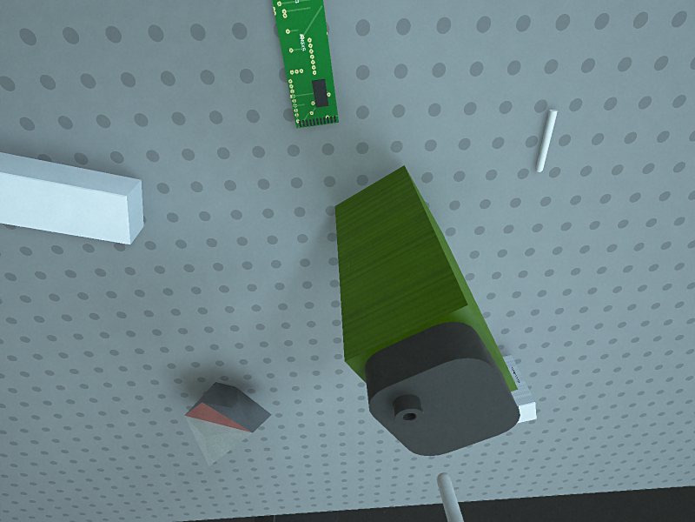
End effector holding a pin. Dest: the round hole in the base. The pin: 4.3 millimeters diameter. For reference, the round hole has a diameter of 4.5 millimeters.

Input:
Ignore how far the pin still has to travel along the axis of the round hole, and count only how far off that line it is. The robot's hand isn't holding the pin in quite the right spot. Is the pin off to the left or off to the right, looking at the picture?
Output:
It's off to the right.
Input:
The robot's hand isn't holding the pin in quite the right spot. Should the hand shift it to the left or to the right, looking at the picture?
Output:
It should shift it to the left.
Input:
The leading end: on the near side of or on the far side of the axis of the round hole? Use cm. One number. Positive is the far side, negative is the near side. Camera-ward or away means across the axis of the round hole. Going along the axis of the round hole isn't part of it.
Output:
0.28
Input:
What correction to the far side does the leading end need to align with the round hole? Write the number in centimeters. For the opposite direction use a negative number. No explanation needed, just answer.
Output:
-0.28
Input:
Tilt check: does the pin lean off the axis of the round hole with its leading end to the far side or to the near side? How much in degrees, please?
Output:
Far side, 13 degrees
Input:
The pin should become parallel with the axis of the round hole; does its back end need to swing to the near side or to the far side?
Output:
Far side
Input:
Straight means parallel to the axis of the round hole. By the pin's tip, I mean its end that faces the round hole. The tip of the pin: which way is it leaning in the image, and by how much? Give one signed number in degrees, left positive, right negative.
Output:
2°
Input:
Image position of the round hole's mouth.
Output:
(409, 417)
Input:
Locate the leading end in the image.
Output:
(441, 474)
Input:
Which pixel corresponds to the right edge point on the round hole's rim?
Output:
(415, 416)
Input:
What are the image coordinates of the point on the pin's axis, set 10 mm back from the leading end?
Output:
(451, 505)
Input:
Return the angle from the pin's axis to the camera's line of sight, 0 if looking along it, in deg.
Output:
53 degrees
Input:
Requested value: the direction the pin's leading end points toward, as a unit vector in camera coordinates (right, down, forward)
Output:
[-0.04, -0.38, 0.92]
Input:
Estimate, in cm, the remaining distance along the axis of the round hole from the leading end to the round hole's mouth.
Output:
1.93 cm
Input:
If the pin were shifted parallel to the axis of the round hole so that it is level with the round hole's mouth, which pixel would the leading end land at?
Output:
(428, 418)
